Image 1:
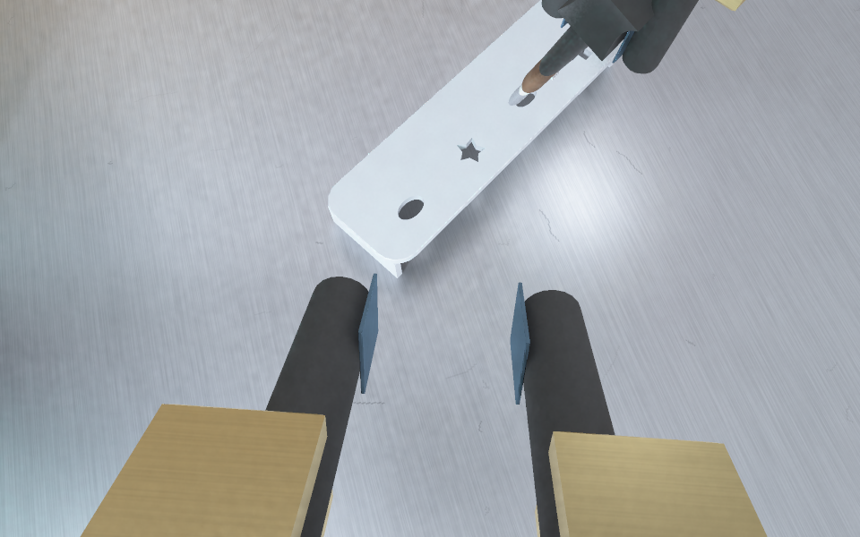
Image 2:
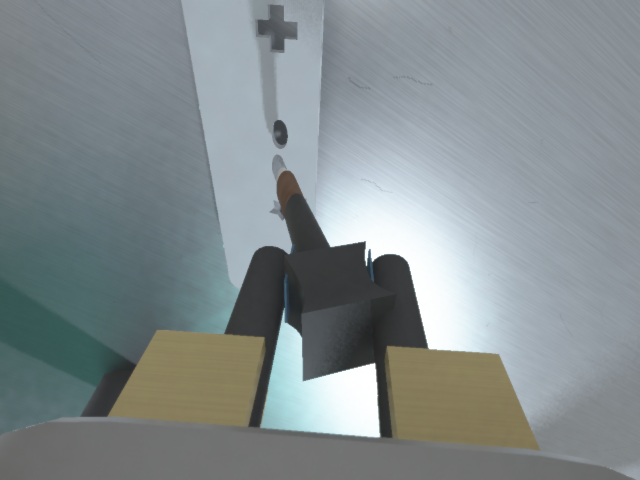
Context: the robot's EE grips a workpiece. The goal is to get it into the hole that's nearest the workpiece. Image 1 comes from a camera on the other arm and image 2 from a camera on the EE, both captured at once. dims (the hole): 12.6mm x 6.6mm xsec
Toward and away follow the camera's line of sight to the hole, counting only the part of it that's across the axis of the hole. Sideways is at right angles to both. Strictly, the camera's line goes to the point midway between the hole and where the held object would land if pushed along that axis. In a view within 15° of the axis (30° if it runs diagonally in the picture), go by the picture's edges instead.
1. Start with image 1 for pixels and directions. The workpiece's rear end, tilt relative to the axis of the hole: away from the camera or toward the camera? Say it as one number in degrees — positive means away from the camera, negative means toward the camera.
-9
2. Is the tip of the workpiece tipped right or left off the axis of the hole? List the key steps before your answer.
Tip at (515,98)
50 mm back along its center line: (574,41)
If it were straight, that would be at (534,9)
The difference has a component of 45.9 px right
At about 2.86 px/mm, that's 45.9 / 2.86 = 16.0 mm
Its rear end leans asin(16.0 / 50) = 19° that way, so its tip points left
Final answer: Left
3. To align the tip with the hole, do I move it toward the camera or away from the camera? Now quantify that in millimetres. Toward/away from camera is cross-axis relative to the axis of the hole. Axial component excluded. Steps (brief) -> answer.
Image 1: tip at (515,98), hole at (525,97)
Image 2: tip at (276,164), hole at (279,134)
Let g be the gap along the axis, d the offset away from image 1's camera, and s the offset to the right in image 1
s ≈ -4.5 mm
In image 1 it looks -1.4 mm out along the axis: 0.62 g + 0.79 d + 0.01 s = -1.4
In image 2 it looks 11.1 mm out along the axis: 0.46 g - 0.57 d - 0.68 s = 11.1
Solving: g = 7.8 mm, d = -7.8 mm
Final answer: 7.8 mm away
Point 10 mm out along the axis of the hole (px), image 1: (529,83)
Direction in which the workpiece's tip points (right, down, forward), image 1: [-0.27, 0.11, 0.96]
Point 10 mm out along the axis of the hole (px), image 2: (275,146)
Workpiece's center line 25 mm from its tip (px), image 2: (290,197)
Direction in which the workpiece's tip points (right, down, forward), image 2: [-0.27, -0.62, 0.73]
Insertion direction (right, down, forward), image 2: [0.09, -0.65, 0.75]
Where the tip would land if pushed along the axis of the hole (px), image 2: (280,154)
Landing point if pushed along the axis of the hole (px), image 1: (512,109)
